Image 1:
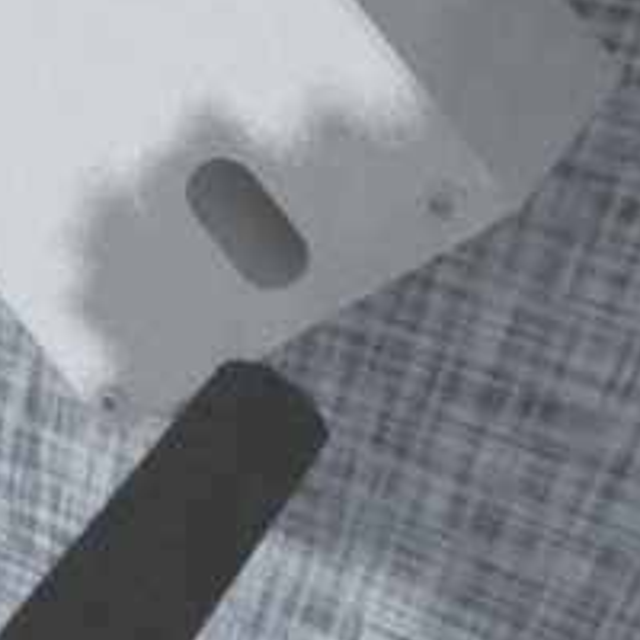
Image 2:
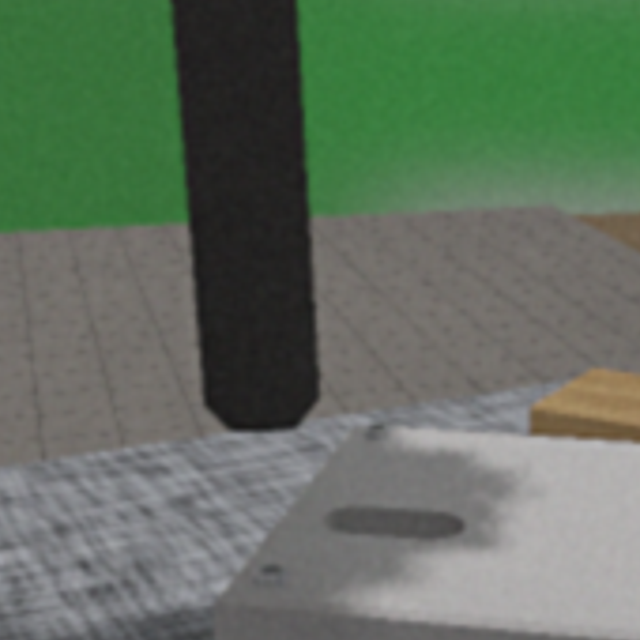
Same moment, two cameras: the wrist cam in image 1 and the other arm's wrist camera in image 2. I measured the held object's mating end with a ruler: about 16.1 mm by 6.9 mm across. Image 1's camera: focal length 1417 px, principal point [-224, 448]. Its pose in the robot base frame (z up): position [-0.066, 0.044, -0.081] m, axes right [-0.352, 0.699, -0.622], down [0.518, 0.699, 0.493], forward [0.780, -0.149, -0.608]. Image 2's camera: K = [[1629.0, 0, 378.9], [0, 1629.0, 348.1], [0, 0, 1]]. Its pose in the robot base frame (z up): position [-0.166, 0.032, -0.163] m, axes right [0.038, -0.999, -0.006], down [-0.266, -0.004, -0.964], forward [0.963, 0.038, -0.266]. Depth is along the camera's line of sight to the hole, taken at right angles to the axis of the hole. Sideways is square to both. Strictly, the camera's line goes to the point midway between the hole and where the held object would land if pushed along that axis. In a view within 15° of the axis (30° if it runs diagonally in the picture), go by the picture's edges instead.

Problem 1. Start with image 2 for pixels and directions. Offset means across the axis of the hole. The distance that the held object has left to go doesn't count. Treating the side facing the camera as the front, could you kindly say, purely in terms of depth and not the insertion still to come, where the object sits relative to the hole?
Behind it
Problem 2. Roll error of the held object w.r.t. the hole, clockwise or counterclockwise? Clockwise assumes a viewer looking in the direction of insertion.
counterclockwise
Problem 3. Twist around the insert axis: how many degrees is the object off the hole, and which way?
15.4°, counterclockwise
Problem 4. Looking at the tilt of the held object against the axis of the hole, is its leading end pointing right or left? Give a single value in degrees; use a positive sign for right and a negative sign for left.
2.2
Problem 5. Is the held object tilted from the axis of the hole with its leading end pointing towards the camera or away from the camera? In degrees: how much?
away, 2.4°
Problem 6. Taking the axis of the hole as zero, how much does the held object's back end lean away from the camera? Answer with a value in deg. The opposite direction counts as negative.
-2.4
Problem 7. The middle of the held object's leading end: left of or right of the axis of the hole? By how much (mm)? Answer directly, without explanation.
left, 17.4 mm
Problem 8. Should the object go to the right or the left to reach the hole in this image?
The right
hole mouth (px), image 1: [246, 224]
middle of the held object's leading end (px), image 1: [281, 392]
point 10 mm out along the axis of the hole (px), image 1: [212, 256]
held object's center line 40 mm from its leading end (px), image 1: [152, 565]
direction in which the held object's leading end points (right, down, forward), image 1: [0.58, -0.49, 0.65]
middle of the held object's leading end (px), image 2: [263, 427]
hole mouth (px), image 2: [393, 522]
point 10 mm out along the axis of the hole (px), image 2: [393, 452]
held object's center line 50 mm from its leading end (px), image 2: [238, 62]
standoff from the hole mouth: 11.0 mm
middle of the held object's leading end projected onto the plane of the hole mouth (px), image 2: [265, 502]
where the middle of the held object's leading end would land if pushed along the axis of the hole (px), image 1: [316, 352]
